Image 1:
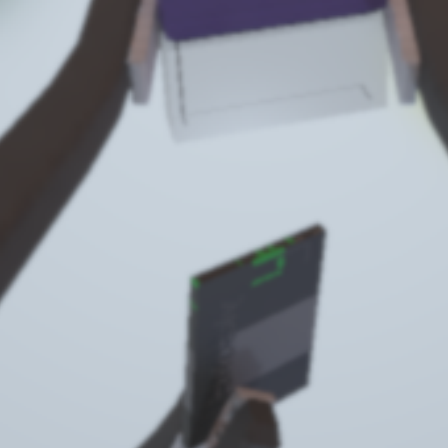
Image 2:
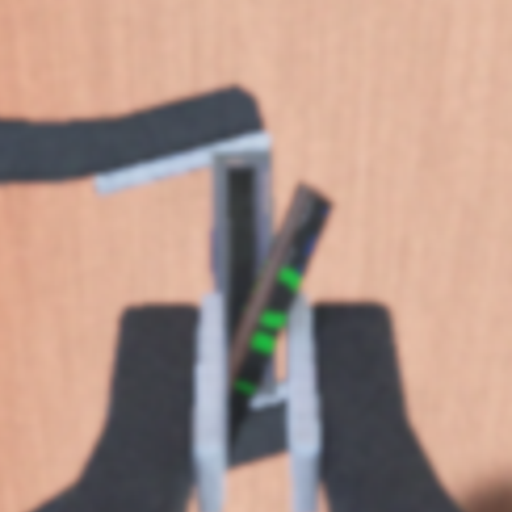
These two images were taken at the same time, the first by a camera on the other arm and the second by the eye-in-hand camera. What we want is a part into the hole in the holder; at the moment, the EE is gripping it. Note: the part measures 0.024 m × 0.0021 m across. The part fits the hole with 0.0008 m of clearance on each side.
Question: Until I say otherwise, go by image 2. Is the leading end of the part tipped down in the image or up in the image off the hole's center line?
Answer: up
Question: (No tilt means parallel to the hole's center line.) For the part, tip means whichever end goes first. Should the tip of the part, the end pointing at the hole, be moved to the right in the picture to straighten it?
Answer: No
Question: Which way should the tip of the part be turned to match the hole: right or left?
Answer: Left
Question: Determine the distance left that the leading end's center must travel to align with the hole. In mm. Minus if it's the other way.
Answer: 1
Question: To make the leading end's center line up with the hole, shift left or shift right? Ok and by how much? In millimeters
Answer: left, 1 mm
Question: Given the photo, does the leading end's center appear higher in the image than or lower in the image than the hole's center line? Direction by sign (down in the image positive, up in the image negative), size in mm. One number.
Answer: 3
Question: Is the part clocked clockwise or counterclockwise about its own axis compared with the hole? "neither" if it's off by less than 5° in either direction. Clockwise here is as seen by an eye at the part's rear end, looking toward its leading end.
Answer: clockwise
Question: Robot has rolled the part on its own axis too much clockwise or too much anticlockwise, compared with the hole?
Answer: clockwise
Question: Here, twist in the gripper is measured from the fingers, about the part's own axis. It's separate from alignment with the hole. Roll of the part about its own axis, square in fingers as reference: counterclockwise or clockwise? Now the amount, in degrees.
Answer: clockwise, 23°
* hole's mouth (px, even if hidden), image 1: (276, 110)
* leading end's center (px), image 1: (261, 250)
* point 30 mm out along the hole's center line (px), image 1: (281, 278)
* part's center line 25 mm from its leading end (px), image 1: (250, 380)
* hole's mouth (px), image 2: (243, 273)
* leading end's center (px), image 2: (263, 293)
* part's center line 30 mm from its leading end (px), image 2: (265, 334)
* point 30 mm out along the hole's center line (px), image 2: (254, 266)
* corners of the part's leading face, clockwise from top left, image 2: (298, 179), (317, 187), (228, 404), (209, 396)
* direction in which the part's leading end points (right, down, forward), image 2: [0.01, -0.14, 0.99]
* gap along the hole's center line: 25 mm
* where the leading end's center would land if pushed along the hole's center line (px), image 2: (253, 294)
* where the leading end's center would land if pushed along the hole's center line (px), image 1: (255, 109)
